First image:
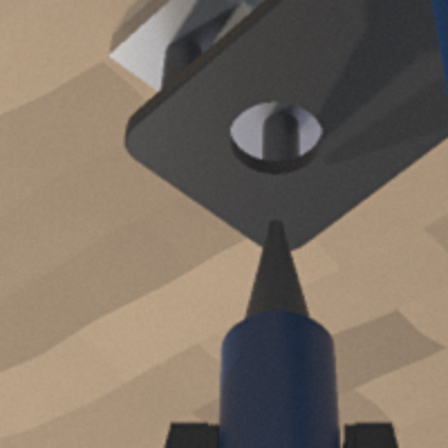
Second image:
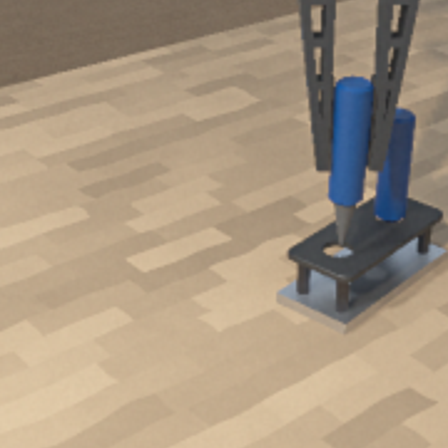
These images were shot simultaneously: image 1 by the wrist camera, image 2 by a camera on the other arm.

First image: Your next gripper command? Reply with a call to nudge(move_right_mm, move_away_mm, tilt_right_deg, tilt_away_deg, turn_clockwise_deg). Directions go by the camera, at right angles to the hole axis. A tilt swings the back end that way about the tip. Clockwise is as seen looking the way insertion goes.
nudge(0.0, -7.5, -1, 0, 0)
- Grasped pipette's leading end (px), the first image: [275, 225]
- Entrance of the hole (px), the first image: [276, 138]
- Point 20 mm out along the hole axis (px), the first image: [275, 264]
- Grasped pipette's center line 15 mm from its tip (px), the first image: [277, 325]
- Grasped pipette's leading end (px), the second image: [341, 243]
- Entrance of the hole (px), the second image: [338, 248]
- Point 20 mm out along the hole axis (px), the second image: [341, 199]
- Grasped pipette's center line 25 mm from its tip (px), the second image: [347, 179]
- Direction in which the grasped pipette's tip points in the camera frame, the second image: [-0.05, 0.79, 0.61]
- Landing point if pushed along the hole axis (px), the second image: [340, 259]
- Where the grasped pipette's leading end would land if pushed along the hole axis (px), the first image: [276, 186]
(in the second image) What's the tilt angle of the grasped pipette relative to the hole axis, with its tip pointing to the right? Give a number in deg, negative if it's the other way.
-1
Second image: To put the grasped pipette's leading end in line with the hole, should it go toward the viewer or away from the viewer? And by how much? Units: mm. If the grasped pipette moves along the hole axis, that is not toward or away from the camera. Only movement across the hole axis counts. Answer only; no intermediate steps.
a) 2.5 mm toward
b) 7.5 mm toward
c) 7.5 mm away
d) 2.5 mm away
c
